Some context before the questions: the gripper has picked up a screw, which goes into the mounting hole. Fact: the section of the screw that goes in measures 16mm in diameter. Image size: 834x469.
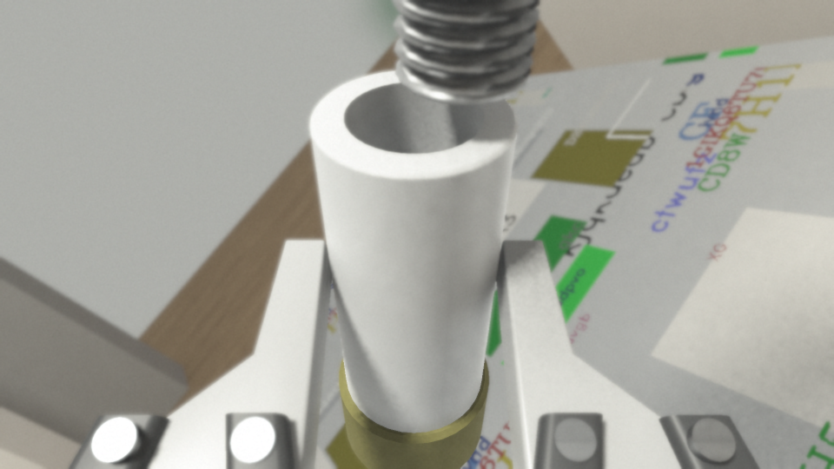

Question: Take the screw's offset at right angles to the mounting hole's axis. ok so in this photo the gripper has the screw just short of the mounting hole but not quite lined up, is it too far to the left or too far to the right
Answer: too far to the right
